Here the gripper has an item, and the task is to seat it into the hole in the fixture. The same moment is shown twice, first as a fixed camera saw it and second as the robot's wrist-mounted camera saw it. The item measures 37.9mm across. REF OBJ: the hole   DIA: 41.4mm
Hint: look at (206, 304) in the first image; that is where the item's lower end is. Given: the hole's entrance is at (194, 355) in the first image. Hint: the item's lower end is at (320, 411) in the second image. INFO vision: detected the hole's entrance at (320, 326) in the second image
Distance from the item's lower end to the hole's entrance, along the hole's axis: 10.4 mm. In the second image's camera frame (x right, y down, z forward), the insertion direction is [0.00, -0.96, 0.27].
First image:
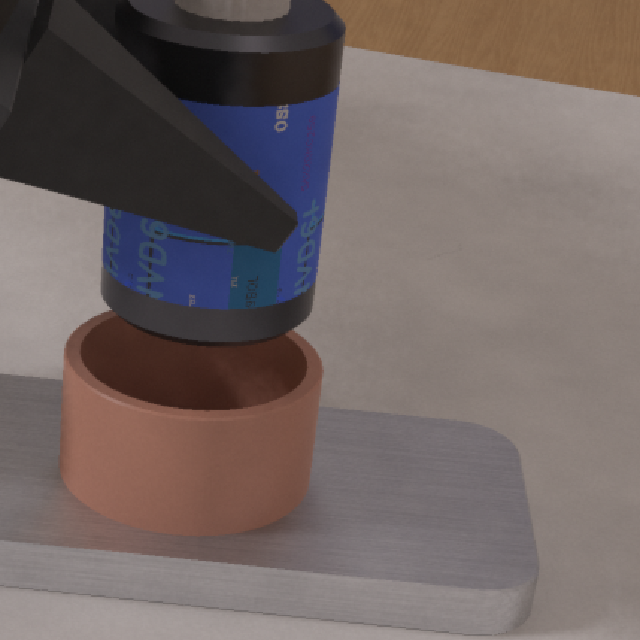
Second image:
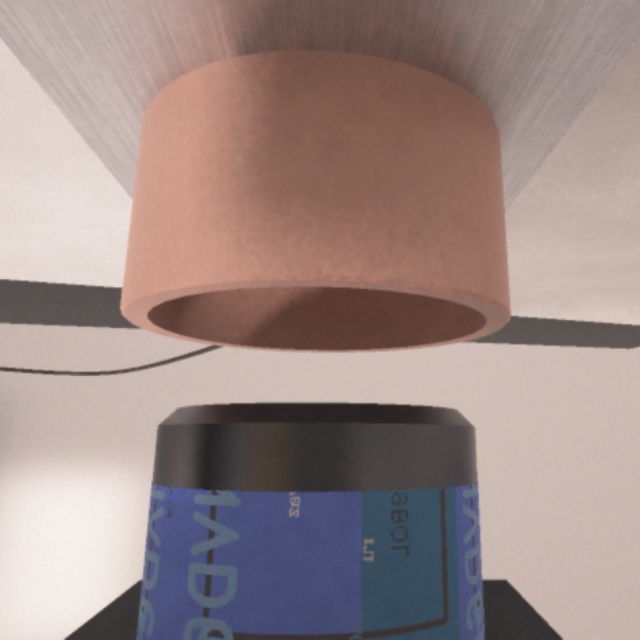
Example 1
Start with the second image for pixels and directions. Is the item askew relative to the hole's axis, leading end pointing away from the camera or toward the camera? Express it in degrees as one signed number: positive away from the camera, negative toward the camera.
0
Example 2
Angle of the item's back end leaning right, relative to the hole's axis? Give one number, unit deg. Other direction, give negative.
0
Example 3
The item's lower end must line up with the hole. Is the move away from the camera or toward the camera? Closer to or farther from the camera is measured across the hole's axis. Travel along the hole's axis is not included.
toward
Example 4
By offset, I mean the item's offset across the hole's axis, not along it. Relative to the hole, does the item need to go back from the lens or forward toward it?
Forward toward the lens, 1 mm.
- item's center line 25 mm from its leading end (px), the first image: (217, 172)
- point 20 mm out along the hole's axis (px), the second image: (316, 494)
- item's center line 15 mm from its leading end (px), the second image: (316, 541)
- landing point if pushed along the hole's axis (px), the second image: (322, 328)
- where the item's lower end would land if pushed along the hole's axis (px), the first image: (201, 356)
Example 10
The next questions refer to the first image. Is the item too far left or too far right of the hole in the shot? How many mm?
Right, 1 mm
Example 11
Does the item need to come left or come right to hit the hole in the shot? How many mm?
Left, 1 mm
